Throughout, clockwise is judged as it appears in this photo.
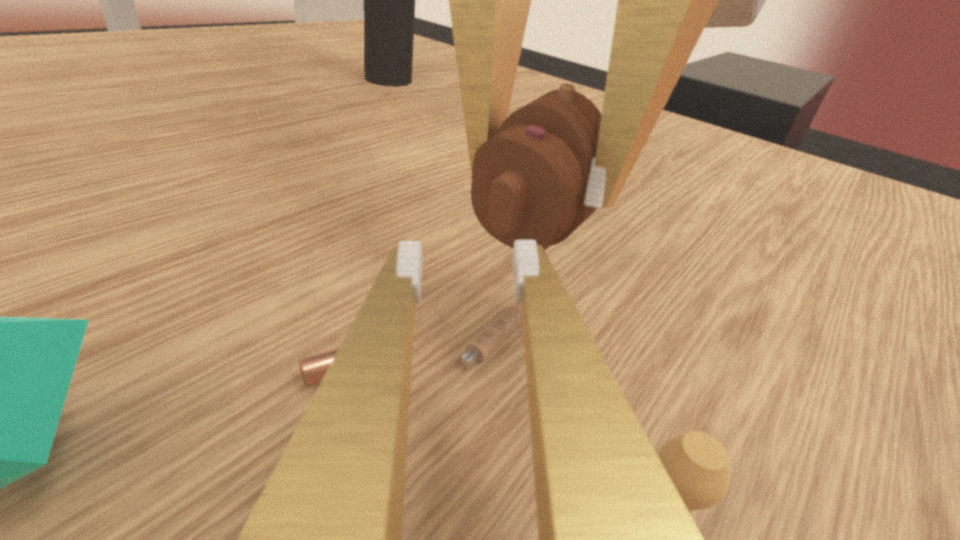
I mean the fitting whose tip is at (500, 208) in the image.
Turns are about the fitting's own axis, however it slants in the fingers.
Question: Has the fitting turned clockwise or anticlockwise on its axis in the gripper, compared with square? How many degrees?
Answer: clockwise, 14°
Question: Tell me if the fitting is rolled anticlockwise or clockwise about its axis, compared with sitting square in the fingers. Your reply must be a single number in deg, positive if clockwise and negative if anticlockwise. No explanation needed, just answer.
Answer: 14
